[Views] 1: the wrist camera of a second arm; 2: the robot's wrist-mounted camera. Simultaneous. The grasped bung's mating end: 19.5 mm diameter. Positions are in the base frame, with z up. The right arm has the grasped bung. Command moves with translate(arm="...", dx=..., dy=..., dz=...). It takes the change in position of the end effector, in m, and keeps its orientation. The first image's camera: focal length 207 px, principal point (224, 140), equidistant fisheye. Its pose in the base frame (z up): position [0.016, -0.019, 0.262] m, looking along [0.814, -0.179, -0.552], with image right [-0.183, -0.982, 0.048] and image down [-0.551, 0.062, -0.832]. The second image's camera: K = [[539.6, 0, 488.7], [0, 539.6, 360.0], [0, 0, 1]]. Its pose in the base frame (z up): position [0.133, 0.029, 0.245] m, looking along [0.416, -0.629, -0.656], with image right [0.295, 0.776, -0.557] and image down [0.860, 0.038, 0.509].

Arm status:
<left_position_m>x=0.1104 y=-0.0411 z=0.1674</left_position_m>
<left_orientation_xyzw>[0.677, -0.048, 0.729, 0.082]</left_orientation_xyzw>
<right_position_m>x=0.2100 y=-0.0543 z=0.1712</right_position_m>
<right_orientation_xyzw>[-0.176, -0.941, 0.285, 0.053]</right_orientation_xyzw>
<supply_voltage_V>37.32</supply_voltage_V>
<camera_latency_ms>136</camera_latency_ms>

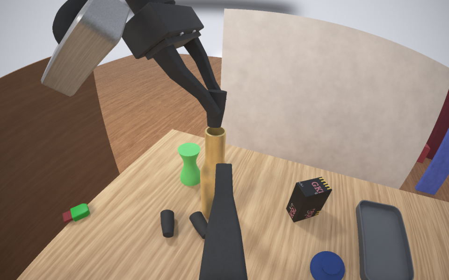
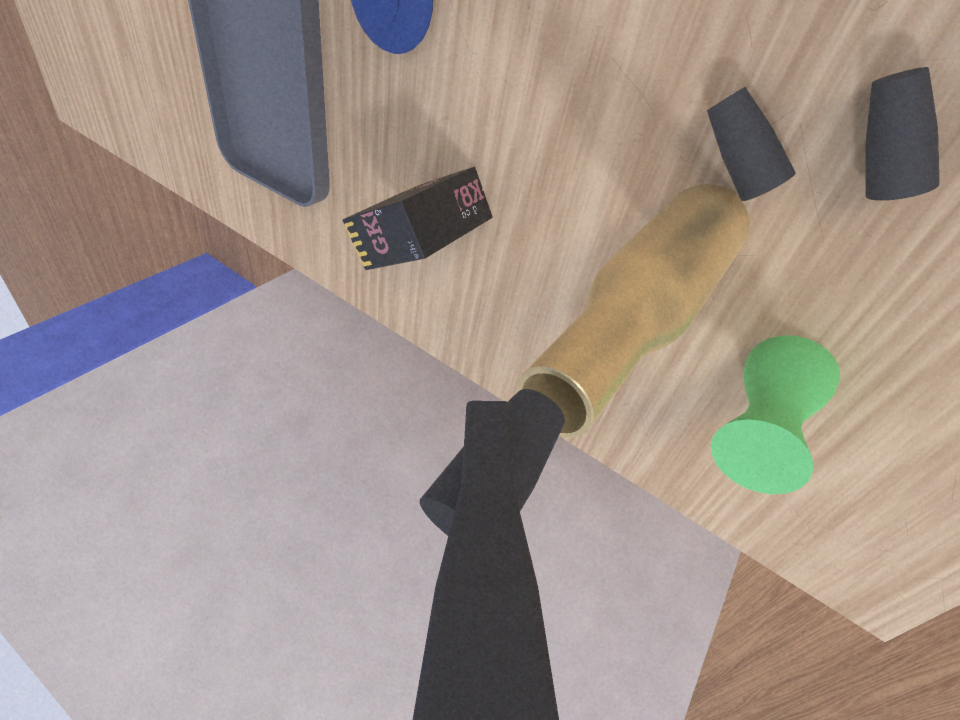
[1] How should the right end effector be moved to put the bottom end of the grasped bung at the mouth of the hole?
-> translate(arm="right", dx=0.0049, dy=-0.0026, dz=-0.0094)
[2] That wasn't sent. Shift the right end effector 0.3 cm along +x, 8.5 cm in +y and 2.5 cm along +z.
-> translate(arm="right", dx=0.0030, dy=0.0850, dz=0.0250)
